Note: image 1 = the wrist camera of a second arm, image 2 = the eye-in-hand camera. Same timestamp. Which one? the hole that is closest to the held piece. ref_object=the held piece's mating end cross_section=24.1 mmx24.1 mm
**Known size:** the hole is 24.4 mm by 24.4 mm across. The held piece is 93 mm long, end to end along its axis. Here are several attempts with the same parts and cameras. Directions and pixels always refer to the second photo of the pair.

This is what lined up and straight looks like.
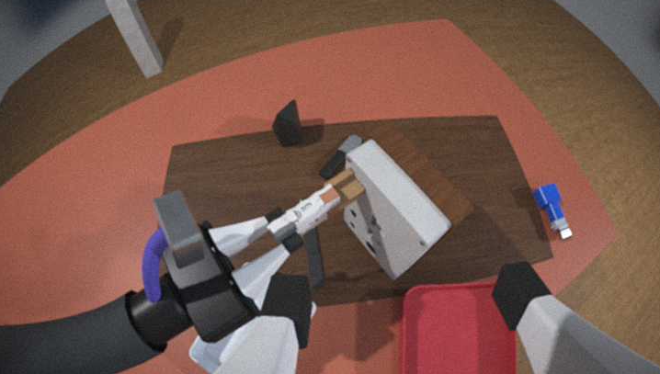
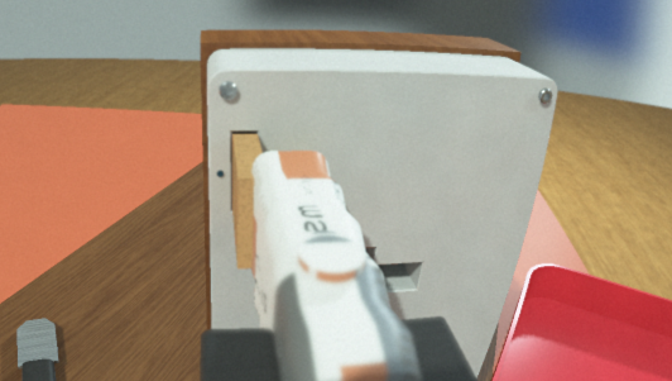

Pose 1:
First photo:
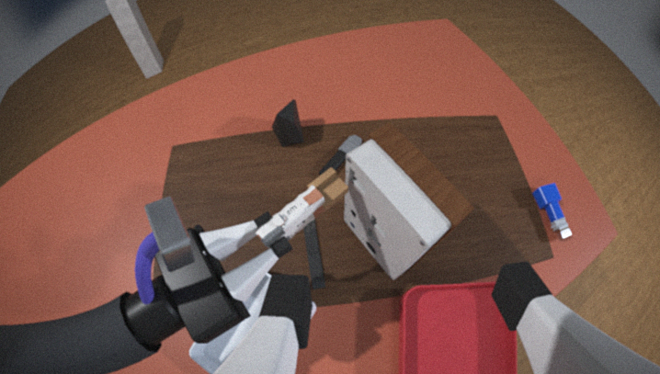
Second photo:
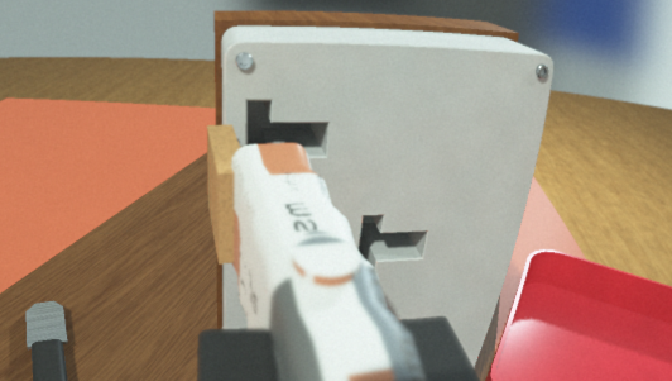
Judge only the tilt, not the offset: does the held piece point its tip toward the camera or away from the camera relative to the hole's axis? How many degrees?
toward, 3.9°
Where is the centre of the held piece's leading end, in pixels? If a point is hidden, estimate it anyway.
(250, 162)
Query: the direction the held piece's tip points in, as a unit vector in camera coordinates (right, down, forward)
[-0.08, -0.45, 0.89]
